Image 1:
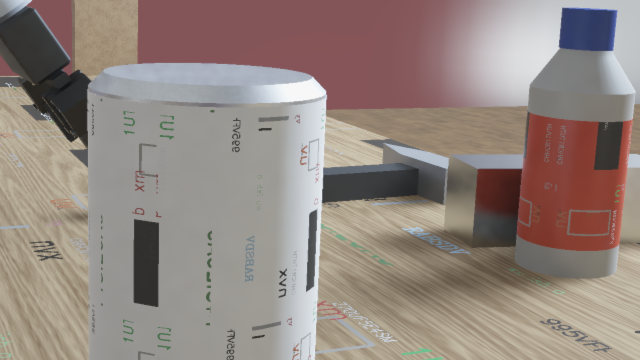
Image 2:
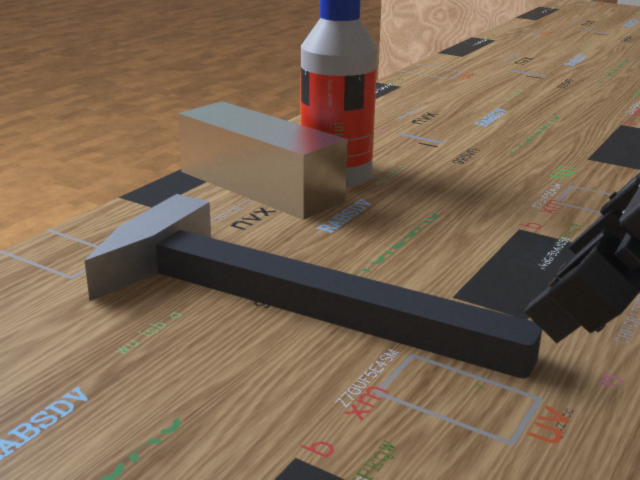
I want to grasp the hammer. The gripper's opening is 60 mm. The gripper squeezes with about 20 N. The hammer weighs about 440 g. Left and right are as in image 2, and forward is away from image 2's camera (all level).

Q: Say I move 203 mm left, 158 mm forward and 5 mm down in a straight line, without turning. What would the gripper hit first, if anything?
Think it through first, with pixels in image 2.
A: Path of the gripper's tip: [566, 287] to [178, 168]
Height above the table: 46 mm to 41 mm
Nothing is in the way.
Answer: Nothing
